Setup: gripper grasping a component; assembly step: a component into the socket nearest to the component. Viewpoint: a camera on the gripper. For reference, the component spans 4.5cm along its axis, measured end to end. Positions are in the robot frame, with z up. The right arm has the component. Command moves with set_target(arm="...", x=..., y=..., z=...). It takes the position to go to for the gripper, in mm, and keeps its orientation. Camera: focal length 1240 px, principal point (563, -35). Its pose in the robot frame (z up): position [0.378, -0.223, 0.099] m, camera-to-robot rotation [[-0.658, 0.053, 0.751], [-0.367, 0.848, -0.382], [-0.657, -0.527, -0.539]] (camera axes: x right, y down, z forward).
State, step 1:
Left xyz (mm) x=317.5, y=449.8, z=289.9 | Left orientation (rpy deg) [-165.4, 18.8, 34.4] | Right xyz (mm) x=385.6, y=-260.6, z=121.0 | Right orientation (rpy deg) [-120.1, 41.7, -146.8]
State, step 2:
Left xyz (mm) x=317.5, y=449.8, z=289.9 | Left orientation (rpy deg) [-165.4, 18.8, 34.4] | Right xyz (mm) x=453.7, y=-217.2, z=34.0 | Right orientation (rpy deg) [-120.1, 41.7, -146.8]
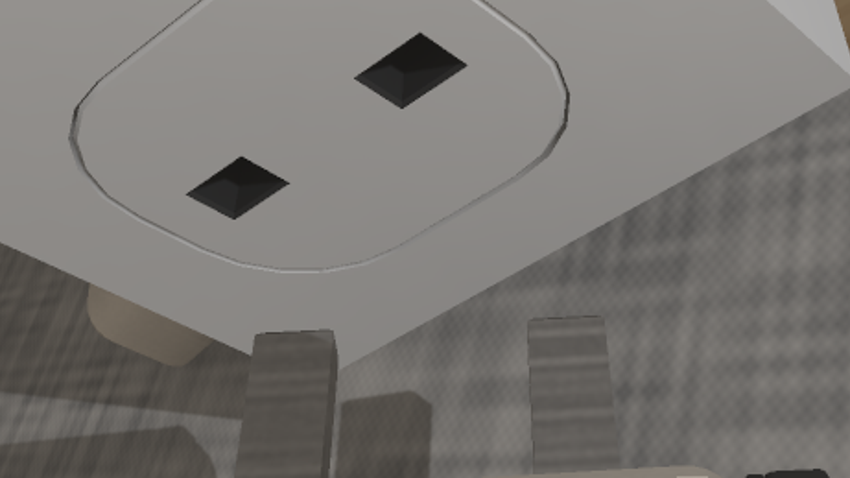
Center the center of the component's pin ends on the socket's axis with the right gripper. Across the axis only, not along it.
set_target(arm="right", x=454.2, y=-216.9, z=47.2)

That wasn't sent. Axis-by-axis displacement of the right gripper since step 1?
x=68.1, y=43.4, z=-87.0

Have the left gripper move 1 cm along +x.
set_target(arm="left", x=327.5, y=449.8, z=289.9)
